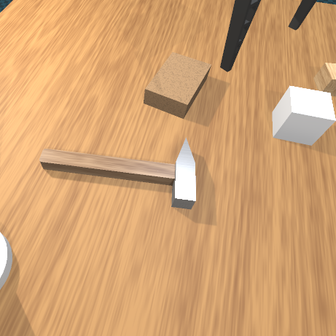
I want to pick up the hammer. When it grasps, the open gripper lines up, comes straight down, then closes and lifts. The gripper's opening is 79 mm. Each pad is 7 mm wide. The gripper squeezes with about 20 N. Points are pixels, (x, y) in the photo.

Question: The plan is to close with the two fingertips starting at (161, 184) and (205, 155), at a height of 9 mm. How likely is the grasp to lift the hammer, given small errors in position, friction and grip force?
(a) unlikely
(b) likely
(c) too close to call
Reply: c
